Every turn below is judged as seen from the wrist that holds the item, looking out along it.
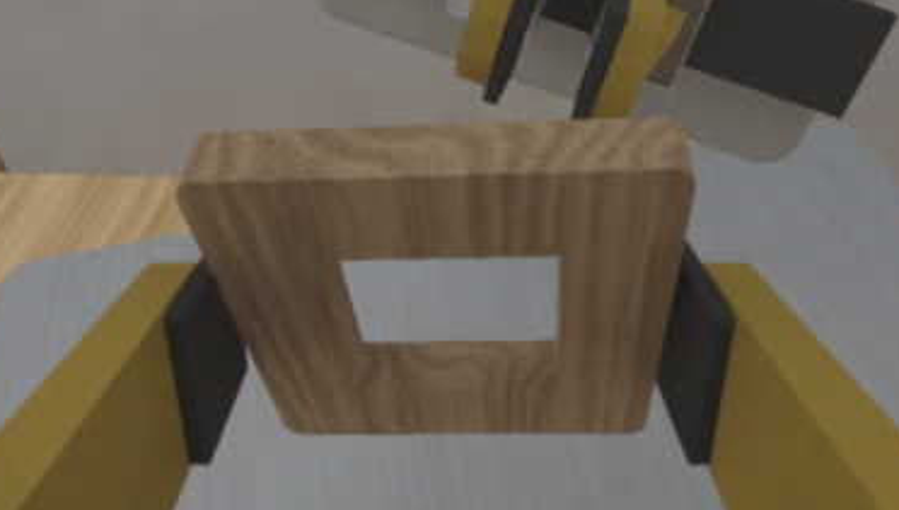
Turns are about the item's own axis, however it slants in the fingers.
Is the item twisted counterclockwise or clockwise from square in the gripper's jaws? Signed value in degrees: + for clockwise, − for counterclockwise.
-5
